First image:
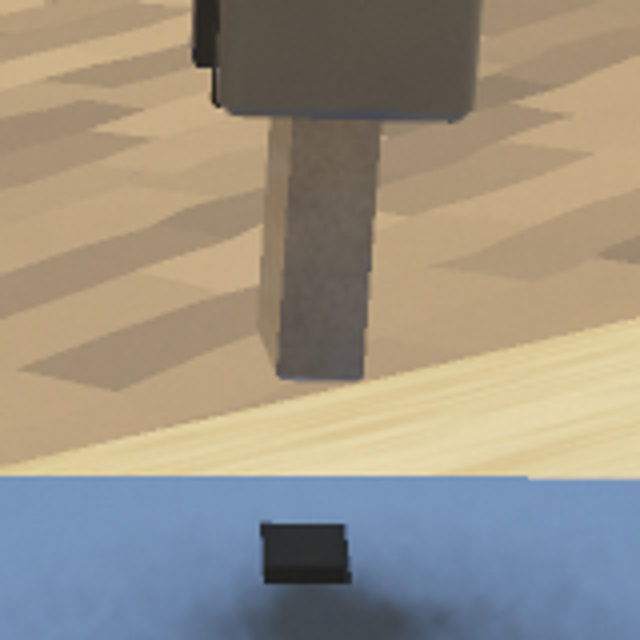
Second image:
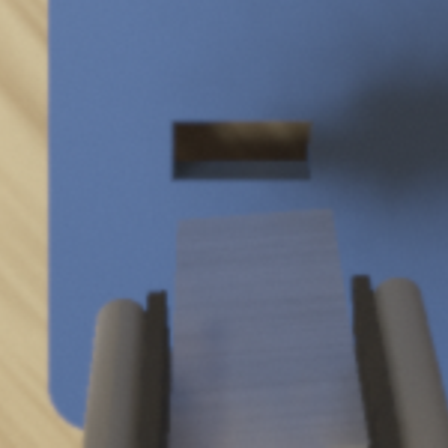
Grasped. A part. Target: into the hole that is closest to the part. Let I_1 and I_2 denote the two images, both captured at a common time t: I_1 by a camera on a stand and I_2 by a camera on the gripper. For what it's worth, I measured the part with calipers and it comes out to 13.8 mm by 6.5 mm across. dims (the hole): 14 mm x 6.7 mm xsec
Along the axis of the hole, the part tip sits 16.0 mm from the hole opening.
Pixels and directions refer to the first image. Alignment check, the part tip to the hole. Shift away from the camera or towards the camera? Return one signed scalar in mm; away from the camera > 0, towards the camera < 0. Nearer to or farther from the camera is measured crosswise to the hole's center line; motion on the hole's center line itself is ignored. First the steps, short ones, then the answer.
The first image: tip at (308, 358), hole at (305, 552)
The second image: tip at (256, 244), hole at (241, 150)
Let g be the gap along the axis, d the offset away from the first image's camera, and s the offset to the right in the first image
s ≈ 0.1 mm
In the first image it looks 14.8 mm out along the axis: 0.94 g + 0.33 d = 14.8
In the second image it looks 0.8 mm across the axis (right is positive): -0.99 d + 0.12 s = 0.8
Solving: g = 16.0 mm, d = -0.8 mm
=> 0.8
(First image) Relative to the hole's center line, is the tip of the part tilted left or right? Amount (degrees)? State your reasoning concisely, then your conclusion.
Tip at (308, 358)
10 mm back along its center line: (316, 230)
If it were straight, that would be at (309, 230)
The difference has a component of 7.0 px right
At about 13.37 px/mm, that's 7.0 / 13.37 = 0.5 mm
Its back end leans asin(0.5 / 10) = 3° that way, so its tip points left
=> Left, 3°
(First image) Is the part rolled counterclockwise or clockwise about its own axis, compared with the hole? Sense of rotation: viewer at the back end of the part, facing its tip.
Counterclockwise
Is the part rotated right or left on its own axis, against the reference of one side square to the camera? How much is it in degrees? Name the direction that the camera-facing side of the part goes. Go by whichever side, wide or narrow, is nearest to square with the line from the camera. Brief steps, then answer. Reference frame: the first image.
Across its tip, its midline runs from (271, 357) to (344, 359)
Square to the camera, that would run from (271, 355) to (344, 360)
So it's rolled about 8° right
=> Right, 8°
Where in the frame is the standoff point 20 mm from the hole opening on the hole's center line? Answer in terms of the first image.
(308, 304)
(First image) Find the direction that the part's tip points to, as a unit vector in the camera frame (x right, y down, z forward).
[-0.03, 0.96, 0.29]
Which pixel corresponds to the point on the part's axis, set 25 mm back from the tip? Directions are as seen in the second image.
(267, 426)
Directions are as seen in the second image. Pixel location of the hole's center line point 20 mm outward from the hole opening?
(249, 271)
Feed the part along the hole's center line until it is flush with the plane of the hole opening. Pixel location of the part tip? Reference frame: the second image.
(249, 150)
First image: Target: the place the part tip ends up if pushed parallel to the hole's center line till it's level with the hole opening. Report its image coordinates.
(305, 555)
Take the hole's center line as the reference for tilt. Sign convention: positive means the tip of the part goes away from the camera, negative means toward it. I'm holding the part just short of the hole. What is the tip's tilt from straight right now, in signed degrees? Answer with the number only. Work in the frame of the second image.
3
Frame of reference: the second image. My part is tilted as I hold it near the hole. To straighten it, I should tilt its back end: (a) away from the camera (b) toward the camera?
a
